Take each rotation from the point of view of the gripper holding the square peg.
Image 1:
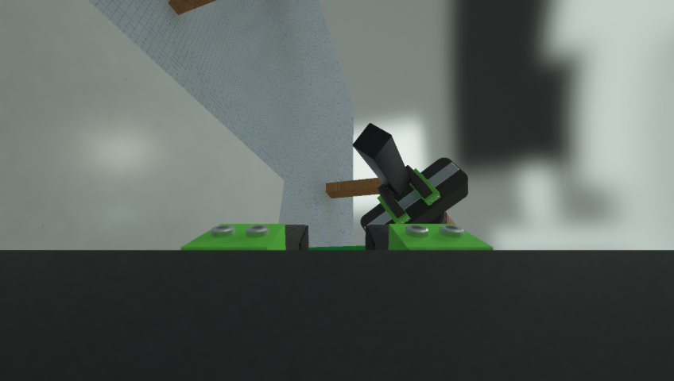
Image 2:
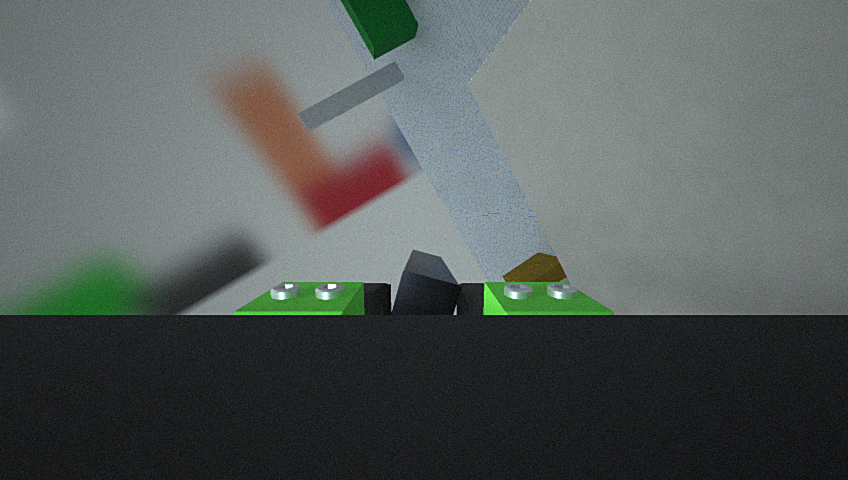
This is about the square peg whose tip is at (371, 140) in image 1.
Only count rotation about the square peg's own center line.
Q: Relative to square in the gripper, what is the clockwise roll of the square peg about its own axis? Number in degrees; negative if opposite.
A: 15
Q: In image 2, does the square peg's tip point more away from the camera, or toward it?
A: Away
